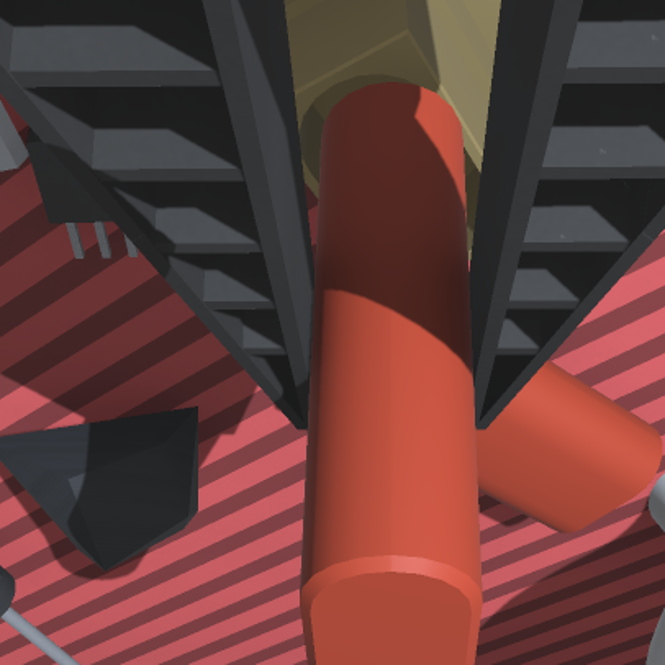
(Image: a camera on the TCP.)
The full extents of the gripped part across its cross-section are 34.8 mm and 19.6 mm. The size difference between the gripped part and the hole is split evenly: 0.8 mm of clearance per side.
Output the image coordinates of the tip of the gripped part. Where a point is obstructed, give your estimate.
x=391, y=180
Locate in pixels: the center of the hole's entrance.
x=399, y=178
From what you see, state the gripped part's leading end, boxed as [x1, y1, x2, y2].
[330, 84, 453, 261]
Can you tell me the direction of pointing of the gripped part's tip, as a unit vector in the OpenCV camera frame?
[0.01, -0.86, 0.51]
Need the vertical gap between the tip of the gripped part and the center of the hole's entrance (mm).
3.1
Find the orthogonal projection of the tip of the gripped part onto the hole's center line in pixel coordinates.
x=400, y=192
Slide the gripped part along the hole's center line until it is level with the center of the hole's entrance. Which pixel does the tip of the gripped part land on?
x=391, y=165
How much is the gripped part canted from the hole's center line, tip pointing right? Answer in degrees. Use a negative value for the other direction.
2.3
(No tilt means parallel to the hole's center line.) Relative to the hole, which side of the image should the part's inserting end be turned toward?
Left
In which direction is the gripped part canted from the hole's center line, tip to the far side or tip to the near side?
Near side
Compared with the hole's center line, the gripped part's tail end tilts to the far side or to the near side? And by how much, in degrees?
2.4° to the far side
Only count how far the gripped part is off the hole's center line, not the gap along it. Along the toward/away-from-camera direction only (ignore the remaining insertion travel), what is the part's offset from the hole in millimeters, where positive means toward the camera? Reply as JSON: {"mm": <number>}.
{"mm": 2.3}
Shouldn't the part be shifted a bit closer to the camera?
No
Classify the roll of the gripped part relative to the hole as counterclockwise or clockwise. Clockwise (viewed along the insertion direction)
Clockwise
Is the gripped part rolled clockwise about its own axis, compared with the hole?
Yes
